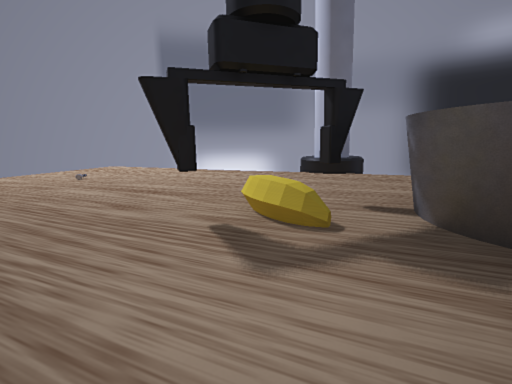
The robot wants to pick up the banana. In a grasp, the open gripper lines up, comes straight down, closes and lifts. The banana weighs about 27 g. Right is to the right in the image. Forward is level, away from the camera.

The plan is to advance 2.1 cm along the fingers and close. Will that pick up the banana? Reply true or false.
true
